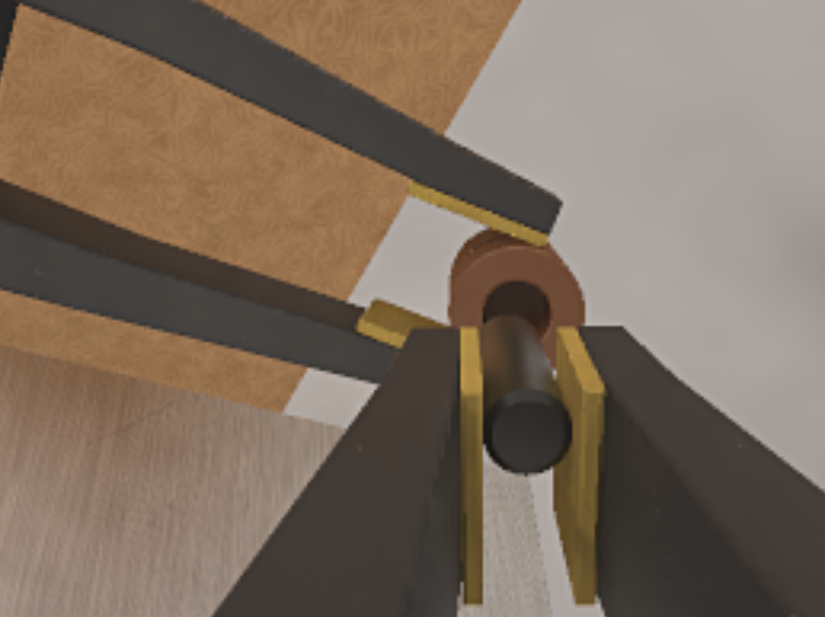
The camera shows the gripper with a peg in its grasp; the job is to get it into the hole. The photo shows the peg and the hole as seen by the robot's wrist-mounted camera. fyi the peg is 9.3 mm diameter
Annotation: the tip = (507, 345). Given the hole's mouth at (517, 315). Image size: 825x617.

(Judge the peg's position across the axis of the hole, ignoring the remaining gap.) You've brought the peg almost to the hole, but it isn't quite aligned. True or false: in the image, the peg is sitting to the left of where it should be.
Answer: True
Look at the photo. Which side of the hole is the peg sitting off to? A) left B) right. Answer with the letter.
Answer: A
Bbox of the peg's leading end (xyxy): [481, 319, 533, 370]
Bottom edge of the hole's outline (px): (516, 349)
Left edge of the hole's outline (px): (482, 315)
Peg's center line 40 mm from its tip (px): (527, 431)
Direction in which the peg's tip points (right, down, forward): [0.01, -0.27, 0.96]
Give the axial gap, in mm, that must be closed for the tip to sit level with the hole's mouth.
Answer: Can't tell exactly from nearly end-on: probably 16 to 33 mm. A side view would settle it.
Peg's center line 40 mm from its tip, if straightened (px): (527, 431)
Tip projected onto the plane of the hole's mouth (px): (501, 319)
